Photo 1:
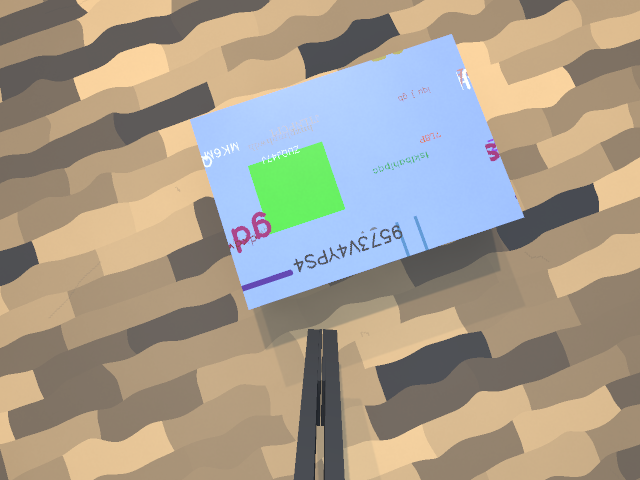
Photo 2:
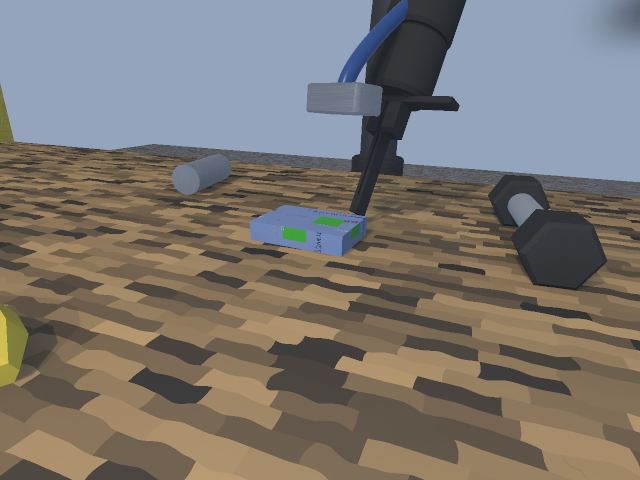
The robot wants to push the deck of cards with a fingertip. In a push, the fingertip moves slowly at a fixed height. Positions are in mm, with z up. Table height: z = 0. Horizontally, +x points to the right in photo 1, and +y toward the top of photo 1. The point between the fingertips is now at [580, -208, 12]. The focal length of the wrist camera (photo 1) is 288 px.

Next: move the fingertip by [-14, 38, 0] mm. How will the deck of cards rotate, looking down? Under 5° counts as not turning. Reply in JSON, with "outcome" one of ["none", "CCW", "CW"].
{"outcome": "CW"}

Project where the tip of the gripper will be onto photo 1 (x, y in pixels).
[278, 225]
